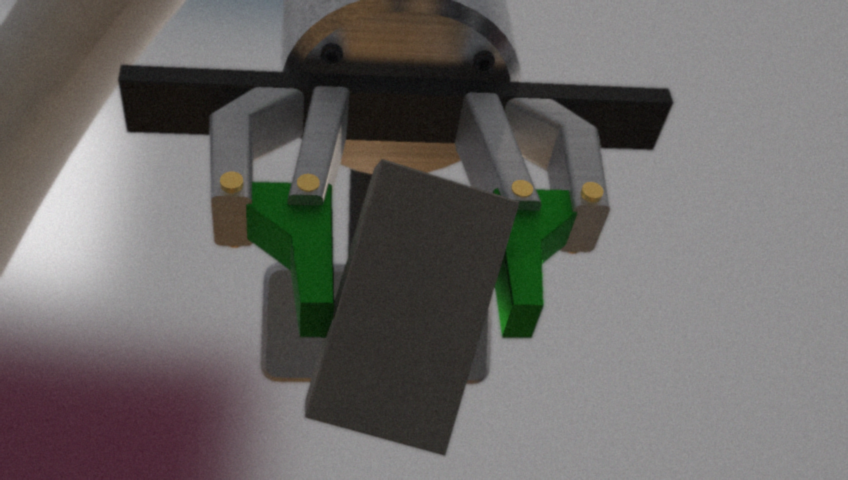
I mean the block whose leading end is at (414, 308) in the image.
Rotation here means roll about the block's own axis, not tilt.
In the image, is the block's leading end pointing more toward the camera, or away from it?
Toward

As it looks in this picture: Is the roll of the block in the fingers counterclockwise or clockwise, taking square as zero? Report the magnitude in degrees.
16 deg clockwise

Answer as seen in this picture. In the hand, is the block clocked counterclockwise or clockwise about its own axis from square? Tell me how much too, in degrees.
16 deg clockwise
